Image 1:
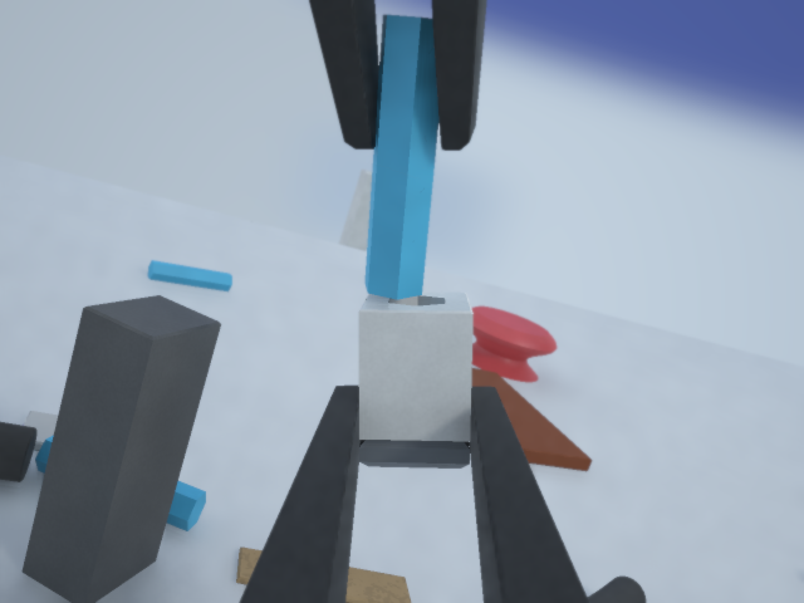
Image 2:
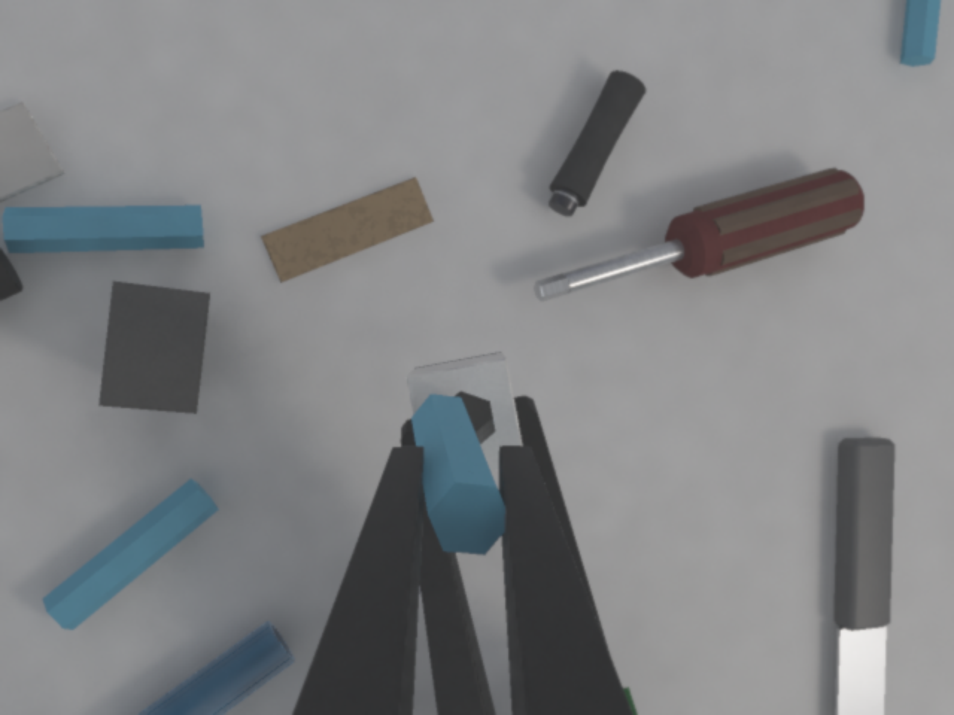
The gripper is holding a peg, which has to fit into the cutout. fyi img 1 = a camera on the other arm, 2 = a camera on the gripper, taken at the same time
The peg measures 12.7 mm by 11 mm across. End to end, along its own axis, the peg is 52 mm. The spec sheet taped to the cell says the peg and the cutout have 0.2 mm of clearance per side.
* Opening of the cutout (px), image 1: (416, 300)
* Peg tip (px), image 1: (393, 288)
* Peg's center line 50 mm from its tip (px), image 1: (414, 26)
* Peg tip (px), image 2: (441, 421)
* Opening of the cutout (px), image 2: (466, 421)
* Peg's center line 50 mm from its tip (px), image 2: (469, 515)
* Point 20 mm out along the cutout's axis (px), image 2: (465, 434)
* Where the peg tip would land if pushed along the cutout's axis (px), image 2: (442, 419)
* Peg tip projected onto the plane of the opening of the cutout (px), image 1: (392, 299)
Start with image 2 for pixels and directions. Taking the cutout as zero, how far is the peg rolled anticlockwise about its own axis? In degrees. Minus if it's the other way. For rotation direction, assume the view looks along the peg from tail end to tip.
11
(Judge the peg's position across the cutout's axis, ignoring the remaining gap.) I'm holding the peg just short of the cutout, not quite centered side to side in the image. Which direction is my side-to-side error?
Leftward.
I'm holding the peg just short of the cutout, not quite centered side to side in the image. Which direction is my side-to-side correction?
Rightward.
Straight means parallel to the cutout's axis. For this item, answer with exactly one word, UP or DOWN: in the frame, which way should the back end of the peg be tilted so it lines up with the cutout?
UP
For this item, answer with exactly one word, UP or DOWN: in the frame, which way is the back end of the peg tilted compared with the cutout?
DOWN
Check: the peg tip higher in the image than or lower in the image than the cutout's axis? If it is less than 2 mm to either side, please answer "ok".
ok
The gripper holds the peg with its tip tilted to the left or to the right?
The tip is tilted to the left.
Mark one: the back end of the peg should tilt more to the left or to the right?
left
